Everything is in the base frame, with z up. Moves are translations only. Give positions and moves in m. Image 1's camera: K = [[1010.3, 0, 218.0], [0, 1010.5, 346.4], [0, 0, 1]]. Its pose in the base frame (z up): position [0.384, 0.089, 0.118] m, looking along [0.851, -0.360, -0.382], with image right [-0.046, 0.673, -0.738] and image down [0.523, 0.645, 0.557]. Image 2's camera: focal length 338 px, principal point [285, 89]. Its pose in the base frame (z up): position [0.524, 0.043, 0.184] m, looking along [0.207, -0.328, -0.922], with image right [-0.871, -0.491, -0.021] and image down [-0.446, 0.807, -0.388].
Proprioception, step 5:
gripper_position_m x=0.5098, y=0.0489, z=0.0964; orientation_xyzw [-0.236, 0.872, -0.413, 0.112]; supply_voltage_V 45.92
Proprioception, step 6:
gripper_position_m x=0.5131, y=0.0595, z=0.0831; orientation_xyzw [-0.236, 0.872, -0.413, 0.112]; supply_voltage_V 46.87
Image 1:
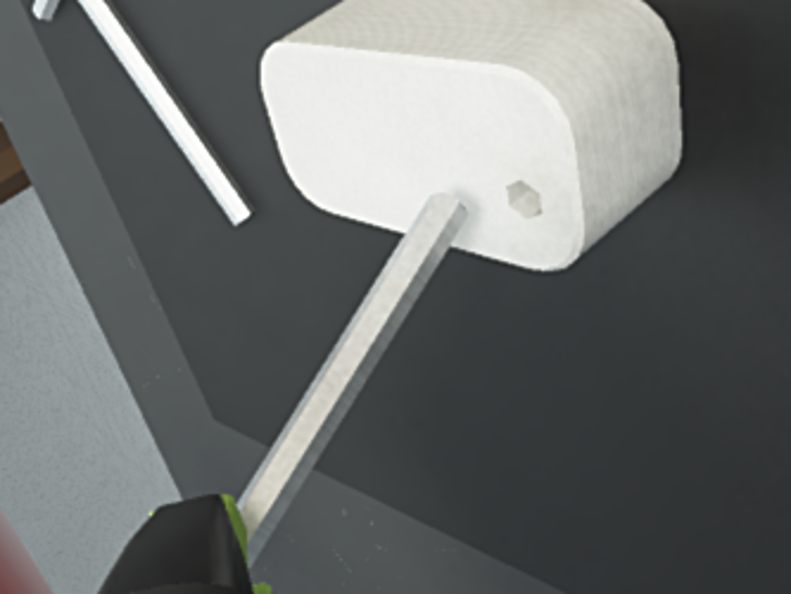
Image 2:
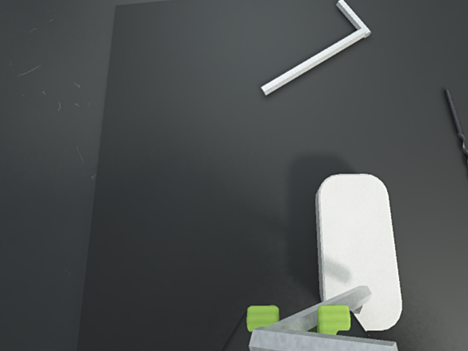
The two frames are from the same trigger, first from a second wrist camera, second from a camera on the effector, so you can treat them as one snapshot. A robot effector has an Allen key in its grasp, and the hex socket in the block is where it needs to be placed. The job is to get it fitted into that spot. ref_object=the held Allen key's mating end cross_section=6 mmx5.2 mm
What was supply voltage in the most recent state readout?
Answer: 46.87 V
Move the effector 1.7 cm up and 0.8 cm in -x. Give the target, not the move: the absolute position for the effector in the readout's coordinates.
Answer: x=0.5051, y=0.0595, z=0.1001
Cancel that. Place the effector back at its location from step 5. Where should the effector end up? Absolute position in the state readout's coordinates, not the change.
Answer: x=0.5098, y=0.0489, z=0.0964
